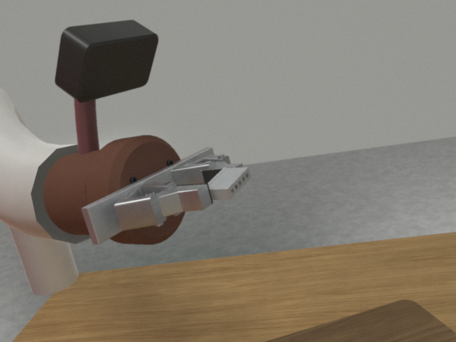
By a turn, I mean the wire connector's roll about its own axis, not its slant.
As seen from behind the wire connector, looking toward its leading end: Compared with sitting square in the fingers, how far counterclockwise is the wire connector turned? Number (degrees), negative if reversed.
-10.9

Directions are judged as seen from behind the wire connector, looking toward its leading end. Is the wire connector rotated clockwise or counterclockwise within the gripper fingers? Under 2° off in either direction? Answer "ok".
clockwise
